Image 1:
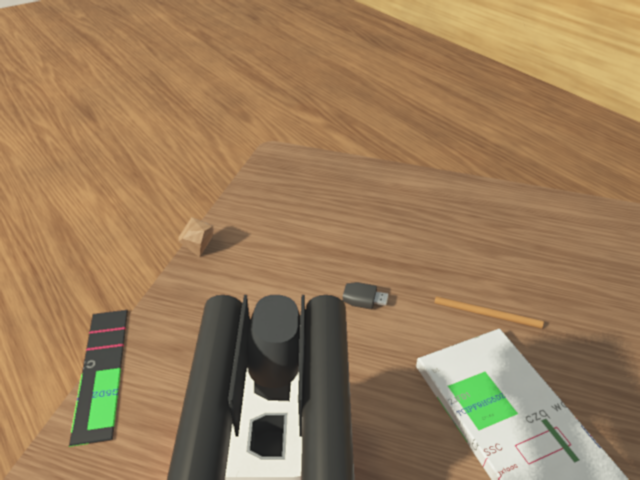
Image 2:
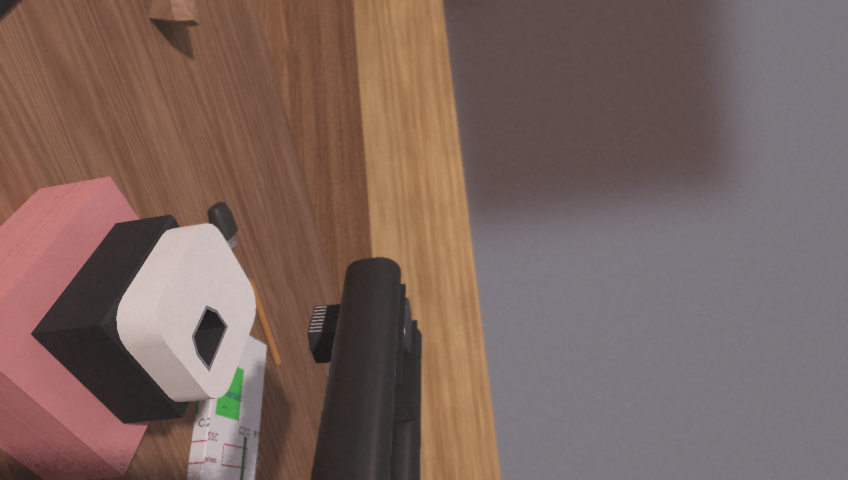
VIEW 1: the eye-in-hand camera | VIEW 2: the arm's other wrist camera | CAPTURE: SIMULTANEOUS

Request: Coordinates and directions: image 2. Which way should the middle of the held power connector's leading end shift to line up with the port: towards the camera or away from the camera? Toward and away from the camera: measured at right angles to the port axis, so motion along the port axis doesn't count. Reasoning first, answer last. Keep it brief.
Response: Image 2: tip at (315, 331), port at (209, 334)
Image 1: tip at (273, 379), port at (267, 435)
Let g be the gap along the axis, d the offset away from image 2's camera, and s the offset downward in image 2
s ≈ 2.7 mm
In image 2 it looks 28.5 mm out along the axis: 0.85 g + 0.52 d = 28.5
In image 1 it looks 3.6 mm across the axis (right is positive): 0.84 d + 0.54 s = 3.6
Solving: g = 32.0 mm, d = 2.6 mm
Final answer: towards
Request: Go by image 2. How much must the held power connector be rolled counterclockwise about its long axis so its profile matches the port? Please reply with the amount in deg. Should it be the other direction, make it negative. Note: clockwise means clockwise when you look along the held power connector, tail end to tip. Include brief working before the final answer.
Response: Across its tip, its midline runs from (310, 352) to (319, 312)
Matched to the port, that would run from (310, 351) to (319, 312)
So it's rolled about 0°
Final answer: 0
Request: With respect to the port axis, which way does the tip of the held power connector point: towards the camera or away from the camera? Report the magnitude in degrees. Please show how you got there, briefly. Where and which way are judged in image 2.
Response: If it were straight, the held power connector would be seen about 69° from end-on
It's seen about 72° from end-on
Its tail end leans 72 - 69 = 3° away from the camera, so its tip points towards the camera
Final answer: towards, 3 degrees
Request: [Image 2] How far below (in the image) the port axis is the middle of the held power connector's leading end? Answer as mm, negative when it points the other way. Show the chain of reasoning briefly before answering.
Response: Tip at (315, 331), port at (209, 334)
Gap along the axis ≈ 31.9 mm
Pushed straight in, it lands at (214, 343)
Its miss has a component of 9.2 px down in the image
Scale that way ≈ 3.39 px/mm
Offset = 9.2 / 3.39 = 2.7 mm
Final answer: 2.7
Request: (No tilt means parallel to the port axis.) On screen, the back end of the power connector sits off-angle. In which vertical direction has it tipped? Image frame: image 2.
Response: Down
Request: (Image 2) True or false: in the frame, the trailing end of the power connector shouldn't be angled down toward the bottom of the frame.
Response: True
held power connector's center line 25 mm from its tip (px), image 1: (275, 324)
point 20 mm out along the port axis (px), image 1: (263, 401)
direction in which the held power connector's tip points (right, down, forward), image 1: [-0.08, 0.76, 0.65]
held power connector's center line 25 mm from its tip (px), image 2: (399, 325)
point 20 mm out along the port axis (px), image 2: (272, 327)
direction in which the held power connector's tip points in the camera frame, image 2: [-0.99, 0.08, 0.09]
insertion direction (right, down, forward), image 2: [-0.98, 0.14, 0.15]
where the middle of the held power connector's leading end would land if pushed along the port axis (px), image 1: (278, 436)
